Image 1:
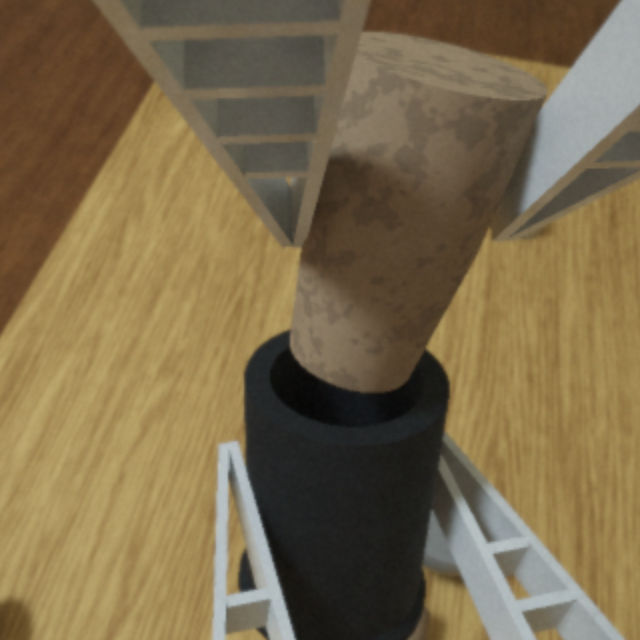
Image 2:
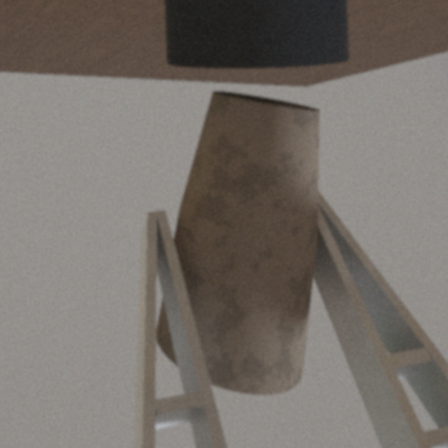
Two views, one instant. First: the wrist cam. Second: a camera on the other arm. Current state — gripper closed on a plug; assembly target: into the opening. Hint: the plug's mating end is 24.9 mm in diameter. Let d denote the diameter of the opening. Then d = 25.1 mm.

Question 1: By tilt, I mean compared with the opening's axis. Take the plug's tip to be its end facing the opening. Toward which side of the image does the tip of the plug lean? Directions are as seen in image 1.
Left
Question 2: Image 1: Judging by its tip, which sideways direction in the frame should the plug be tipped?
Right
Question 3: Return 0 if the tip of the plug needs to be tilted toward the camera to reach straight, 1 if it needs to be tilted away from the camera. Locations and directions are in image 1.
1
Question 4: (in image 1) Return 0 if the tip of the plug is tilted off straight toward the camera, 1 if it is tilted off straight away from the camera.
0
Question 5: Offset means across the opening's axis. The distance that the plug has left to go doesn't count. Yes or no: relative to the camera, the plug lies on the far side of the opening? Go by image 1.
No
